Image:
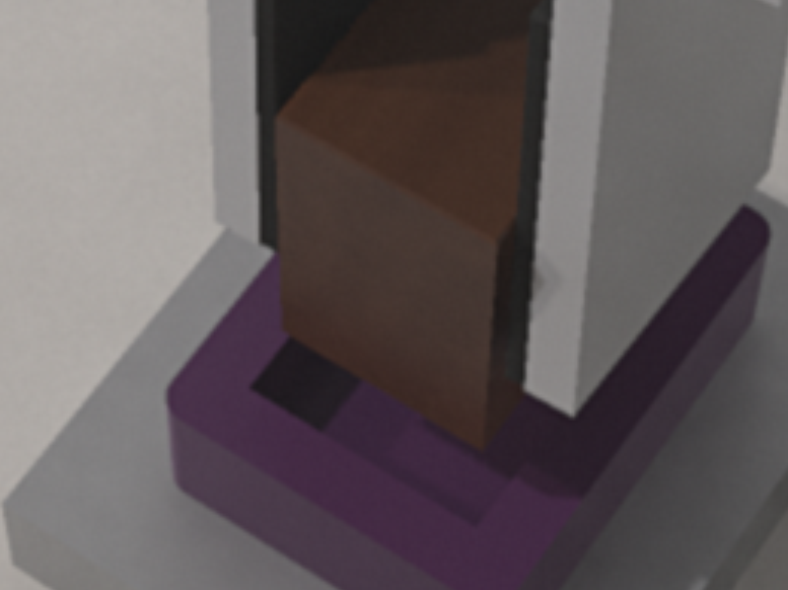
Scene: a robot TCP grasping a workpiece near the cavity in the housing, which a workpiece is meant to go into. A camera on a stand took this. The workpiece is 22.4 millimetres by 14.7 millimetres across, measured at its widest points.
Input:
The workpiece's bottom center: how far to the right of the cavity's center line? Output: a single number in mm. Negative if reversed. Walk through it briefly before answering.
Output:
Bottom at x=481, y=260, cavity at x=470, y=313
Gap along the axis ≈ 5.3 mm
Pushed straight in, it lands at x=479, y=302
Its miss has a component of 7.5 px right
Scale that way ≈ 15.88 px/mm
Offset = 7.5 / 15.88 = 0.5 mm
Final answer: 0.5

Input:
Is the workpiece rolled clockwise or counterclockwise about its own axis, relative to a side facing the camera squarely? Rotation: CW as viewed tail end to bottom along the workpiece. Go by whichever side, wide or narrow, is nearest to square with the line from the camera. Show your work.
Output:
Across its bottom, its midline runs from x=383, y=203 to x=582, y=319
Square to the camera, that would run from x=363, y=252 to x=601, y=268
So it's rolled about 30° clockwise
Final answer: clockwise

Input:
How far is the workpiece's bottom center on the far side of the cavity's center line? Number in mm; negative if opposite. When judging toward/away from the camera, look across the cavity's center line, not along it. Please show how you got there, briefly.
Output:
Bottom at x=481, y=260, cavity at x=470, y=313
Gap along the axis ≈ 5.3 mm
Pushed straight in, it lands at x=479, y=302
Its miss has a component of 11.2 px to the far side
Scale that way ≈ 13.77 px/mm
Offset = 11.2 / 13.77 = 0.8 mm
Final answer: 0.8

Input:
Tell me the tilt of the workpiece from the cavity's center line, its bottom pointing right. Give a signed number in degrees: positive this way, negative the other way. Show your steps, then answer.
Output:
Bottom at x=481, y=260
20 mm back along its center line: x=493, y=86
If it were straight, that would be at x=494, y=85
The difference has a component of 0.9 px left
At about 17.53 px/mm, that's 0.9 / 17.53 = 0.1 mm
Its tail end leans asin(0.1 / 20) = 0° that way
Final answer: 0

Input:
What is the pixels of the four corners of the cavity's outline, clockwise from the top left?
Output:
x=465, y=113, x=689, y=239, x=476, y=527, x=248, y=388

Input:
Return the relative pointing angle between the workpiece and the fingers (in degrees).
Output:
8°

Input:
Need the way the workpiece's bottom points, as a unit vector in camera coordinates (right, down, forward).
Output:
[0.05, 0.52, 0.85]
